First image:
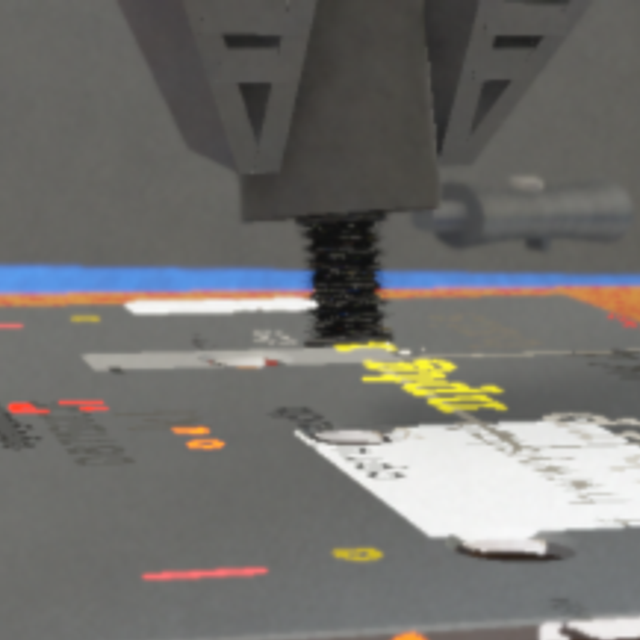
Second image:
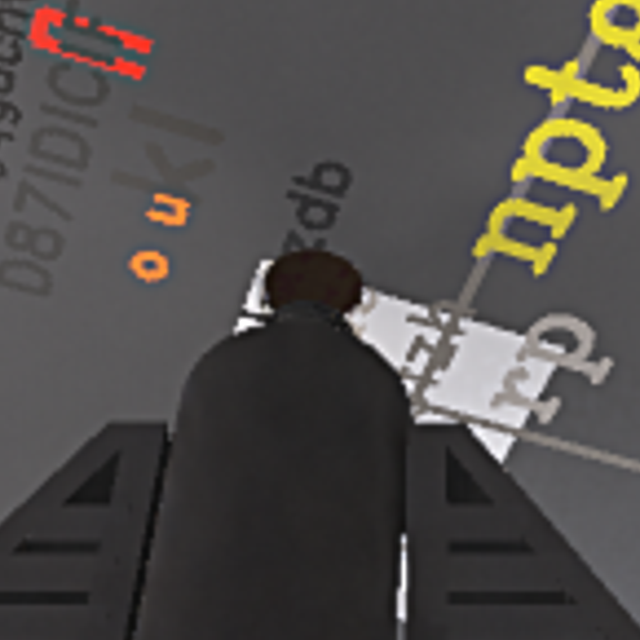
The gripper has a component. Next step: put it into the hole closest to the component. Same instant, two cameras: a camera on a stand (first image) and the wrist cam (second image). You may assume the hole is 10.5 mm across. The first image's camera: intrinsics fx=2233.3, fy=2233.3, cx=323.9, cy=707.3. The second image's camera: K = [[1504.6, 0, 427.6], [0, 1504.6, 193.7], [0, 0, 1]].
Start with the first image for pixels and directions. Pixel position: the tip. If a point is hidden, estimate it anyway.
(349, 344)

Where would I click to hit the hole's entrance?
(354, 433)

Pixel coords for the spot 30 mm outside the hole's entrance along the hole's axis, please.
(361, 139)

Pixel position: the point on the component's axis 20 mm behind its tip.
(336, 147)

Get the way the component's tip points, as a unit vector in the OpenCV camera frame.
[0.07, 0.98, 0.19]

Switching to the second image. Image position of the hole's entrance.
(312, 294)

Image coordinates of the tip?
(307, 341)

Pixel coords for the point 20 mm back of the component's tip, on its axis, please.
(290, 467)

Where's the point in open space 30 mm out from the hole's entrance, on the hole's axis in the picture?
(289, 513)

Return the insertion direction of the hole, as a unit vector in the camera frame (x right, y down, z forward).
[0.00, -0.57, 0.82]

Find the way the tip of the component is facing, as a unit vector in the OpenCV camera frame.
[0.00, -0.44, 0.90]

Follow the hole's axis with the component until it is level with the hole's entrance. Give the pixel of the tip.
(313, 282)

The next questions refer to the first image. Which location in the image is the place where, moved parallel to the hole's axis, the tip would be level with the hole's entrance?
(347, 431)

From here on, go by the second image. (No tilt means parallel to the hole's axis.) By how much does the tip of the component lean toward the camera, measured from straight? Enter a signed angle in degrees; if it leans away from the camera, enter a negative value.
-9°

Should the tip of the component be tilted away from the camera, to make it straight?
No

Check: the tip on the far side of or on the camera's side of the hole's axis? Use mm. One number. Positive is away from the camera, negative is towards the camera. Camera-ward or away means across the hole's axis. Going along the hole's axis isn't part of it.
-2

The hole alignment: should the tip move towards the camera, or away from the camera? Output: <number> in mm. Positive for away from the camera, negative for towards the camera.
2
